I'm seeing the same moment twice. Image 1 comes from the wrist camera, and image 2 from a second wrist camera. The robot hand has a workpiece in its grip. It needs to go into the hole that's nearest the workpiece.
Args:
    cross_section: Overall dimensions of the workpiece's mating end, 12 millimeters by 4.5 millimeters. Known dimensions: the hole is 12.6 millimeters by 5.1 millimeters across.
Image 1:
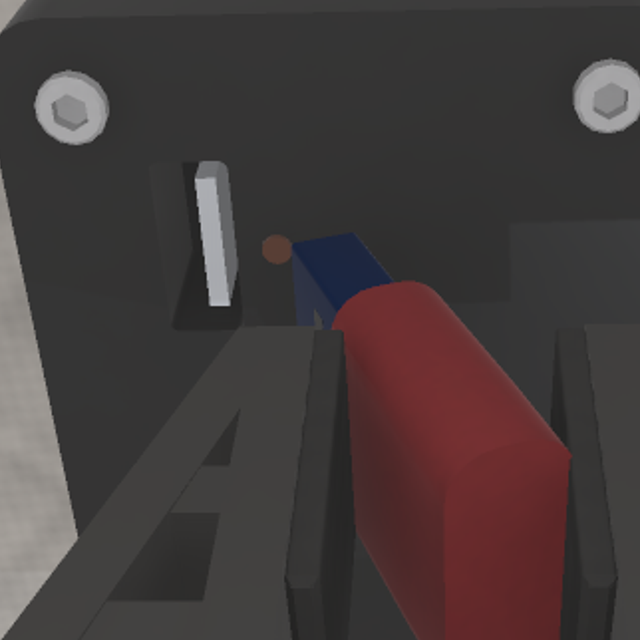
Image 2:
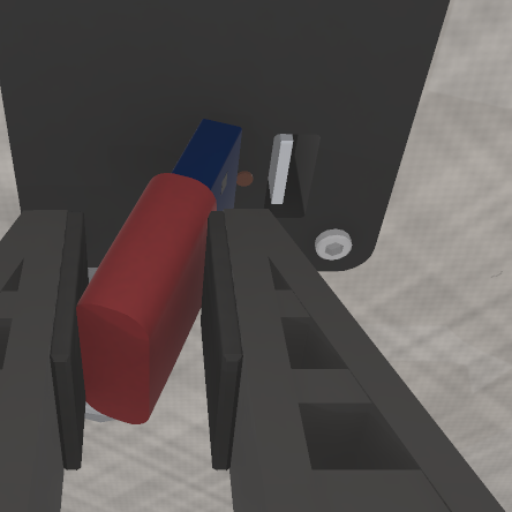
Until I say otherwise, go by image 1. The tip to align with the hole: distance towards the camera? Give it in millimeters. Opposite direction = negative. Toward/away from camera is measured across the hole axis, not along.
2

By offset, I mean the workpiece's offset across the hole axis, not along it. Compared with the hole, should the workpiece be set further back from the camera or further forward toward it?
Further forward

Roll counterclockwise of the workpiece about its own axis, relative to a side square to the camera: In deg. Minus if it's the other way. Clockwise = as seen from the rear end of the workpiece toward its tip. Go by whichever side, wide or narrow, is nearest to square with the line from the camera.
-27

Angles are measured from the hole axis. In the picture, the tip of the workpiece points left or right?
left

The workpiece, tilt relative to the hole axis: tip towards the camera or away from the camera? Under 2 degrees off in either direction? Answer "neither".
Away

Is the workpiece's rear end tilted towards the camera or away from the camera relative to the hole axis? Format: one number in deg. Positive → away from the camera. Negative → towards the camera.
-6
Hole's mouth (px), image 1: [198, 249]
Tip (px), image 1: [327, 316]
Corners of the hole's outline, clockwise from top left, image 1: [147, 162], [226, 160], [244, 329], [171, 331]
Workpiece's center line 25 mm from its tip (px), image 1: [471, 526]
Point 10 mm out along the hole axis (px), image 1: [177, 323]
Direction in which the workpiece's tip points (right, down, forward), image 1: [-0.36, -0.52, 0.78]
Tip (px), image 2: [218, 165]
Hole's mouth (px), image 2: [290, 178]
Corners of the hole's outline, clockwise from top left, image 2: [274, 133], [321, 134], [304, 218], [262, 217]
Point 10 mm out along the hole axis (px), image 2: [299, 237]
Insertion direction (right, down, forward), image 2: [0.04, -0.73, 0.68]
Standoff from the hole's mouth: 3 mm
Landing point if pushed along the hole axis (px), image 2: [218, 150]
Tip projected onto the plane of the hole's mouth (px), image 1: [329, 298]

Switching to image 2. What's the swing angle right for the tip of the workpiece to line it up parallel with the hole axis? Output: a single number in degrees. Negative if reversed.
-20
